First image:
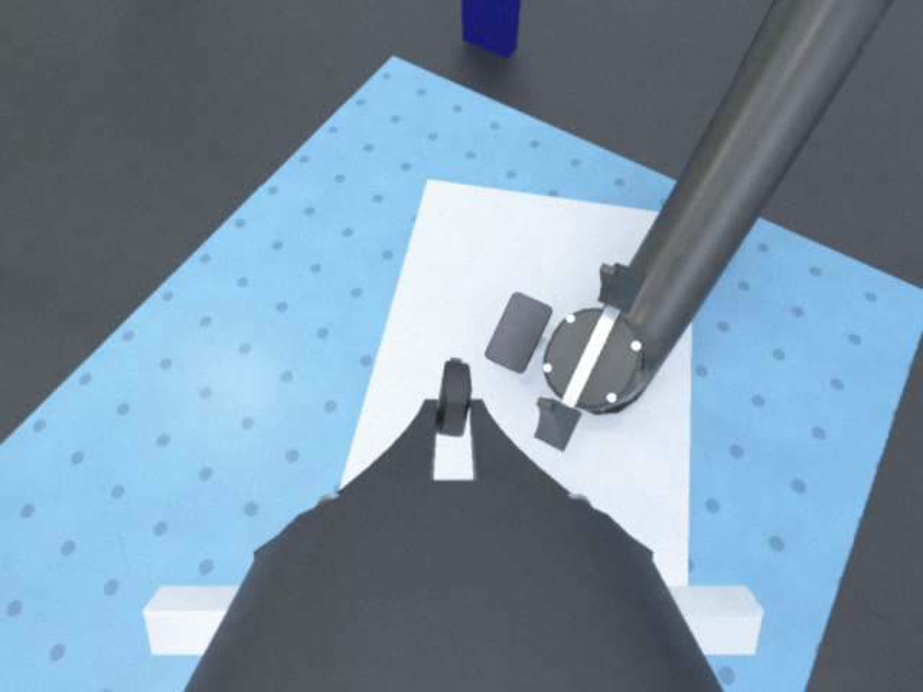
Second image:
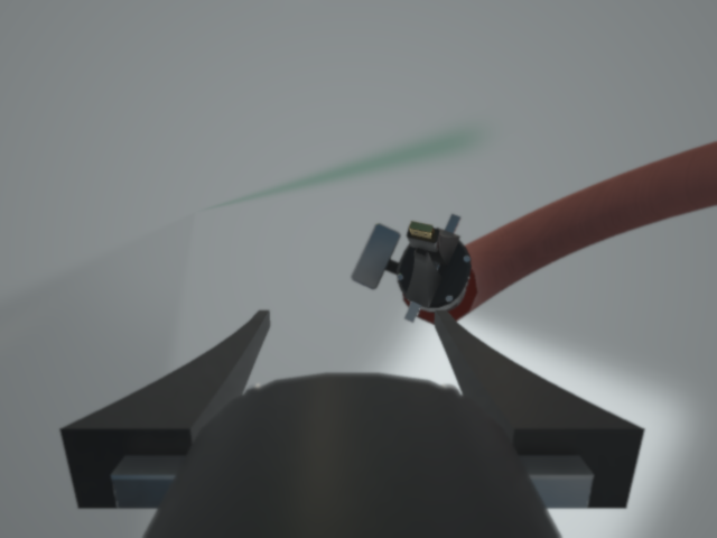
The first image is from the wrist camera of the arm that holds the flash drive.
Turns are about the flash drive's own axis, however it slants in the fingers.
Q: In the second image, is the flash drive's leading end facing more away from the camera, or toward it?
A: toward

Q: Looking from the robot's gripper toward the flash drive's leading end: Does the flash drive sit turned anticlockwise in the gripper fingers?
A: no
